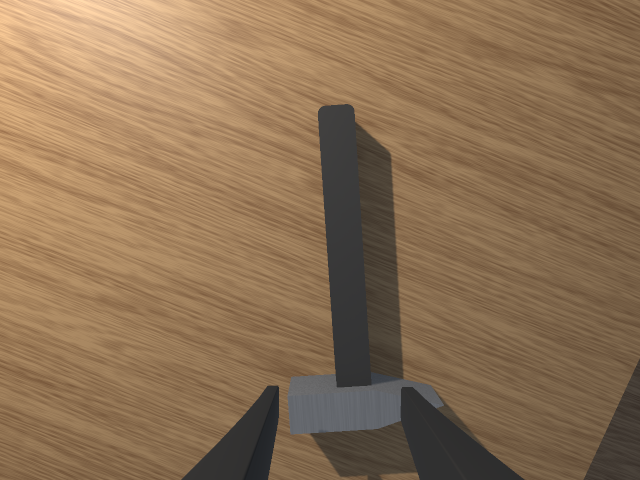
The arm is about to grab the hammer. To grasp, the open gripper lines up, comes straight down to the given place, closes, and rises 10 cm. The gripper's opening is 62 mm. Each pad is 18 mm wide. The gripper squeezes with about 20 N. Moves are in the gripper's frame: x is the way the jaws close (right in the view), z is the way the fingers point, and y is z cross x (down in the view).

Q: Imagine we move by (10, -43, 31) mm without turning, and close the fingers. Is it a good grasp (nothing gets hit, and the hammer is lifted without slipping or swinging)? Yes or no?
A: Yes

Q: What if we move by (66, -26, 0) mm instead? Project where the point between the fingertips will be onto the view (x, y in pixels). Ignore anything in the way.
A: (471, 354)

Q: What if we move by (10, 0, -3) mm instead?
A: (360, 405)
